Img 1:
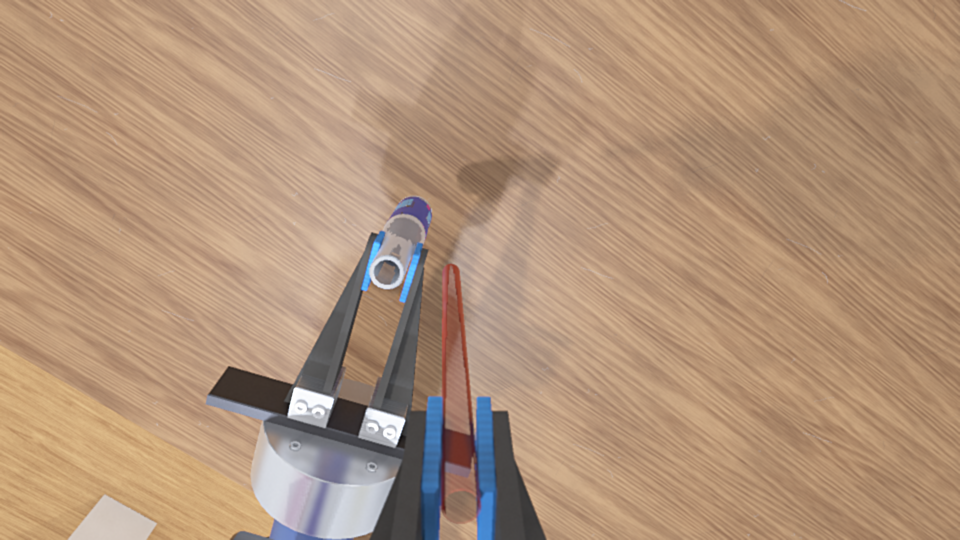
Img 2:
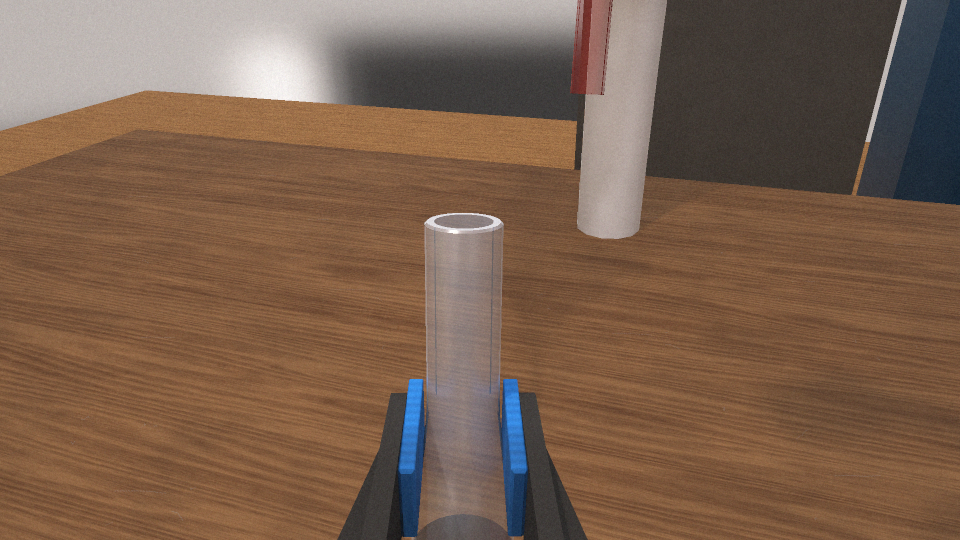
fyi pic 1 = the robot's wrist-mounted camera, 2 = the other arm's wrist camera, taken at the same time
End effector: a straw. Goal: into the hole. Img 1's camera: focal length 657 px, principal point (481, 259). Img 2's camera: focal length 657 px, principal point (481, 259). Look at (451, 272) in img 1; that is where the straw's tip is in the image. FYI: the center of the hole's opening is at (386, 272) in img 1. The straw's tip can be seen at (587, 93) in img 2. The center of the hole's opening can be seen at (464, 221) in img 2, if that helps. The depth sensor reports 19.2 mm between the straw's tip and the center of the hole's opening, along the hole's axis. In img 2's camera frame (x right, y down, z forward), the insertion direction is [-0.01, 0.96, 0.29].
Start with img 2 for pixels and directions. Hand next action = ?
Move the straw 19.4 mm left and 14.4 mm towards the camera. Then guide it straight in.
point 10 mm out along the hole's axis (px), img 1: (383, 280)
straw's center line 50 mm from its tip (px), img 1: (453, 323)
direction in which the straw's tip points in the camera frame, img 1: [-0.06, -0.24, 0.97]
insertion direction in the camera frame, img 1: [-0.02, -0.25, 0.97]
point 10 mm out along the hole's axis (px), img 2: (464, 158)
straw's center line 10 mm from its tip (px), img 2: (592, 31)
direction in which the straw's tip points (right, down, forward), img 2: [-0.05, 0.96, 0.27]
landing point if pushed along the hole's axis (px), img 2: (580, 205)
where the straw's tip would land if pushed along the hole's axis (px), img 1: (452, 257)

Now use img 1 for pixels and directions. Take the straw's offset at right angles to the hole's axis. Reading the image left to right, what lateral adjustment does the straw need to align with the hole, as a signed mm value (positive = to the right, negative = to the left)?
-21.0 mm

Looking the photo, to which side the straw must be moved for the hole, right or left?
Left

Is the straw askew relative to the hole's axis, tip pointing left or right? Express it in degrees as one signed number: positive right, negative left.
-2

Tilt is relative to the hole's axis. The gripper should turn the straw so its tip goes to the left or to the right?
So the tip goes to the right.
